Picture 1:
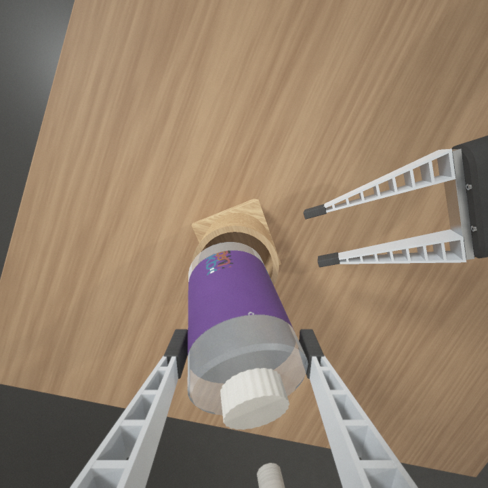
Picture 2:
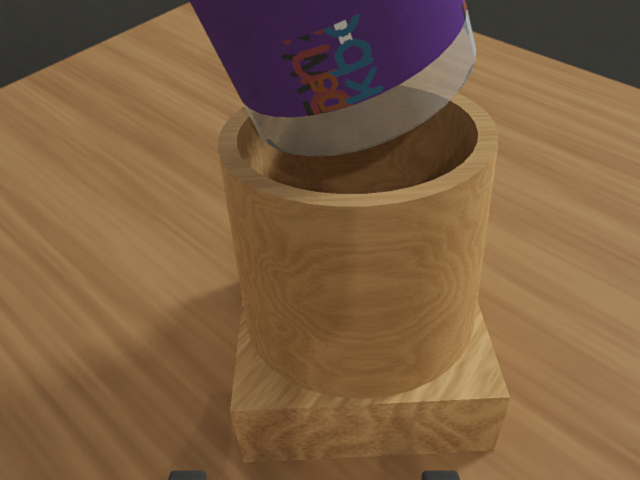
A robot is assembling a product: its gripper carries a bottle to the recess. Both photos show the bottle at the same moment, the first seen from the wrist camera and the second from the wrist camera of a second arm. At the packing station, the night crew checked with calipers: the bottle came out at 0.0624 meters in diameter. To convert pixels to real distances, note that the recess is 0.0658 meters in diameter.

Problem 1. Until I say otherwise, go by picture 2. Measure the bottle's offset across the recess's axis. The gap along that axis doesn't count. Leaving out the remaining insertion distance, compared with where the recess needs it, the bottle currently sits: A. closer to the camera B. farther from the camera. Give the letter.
B
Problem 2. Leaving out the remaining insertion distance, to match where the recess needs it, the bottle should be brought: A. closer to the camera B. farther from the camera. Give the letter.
A
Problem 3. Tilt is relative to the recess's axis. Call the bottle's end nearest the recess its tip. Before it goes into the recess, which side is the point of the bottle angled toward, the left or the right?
It's angled toward the right.
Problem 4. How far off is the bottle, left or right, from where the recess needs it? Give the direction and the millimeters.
2 mm right
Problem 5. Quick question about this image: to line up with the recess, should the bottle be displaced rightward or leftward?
It should be displaced leftward.
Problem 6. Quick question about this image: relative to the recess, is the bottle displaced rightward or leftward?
It's displaced rightward.
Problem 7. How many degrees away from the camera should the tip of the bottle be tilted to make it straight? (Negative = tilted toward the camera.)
-7°
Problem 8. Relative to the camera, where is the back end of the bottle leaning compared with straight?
Toward the camera
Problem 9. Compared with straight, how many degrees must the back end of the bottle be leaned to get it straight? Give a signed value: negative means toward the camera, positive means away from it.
+7°
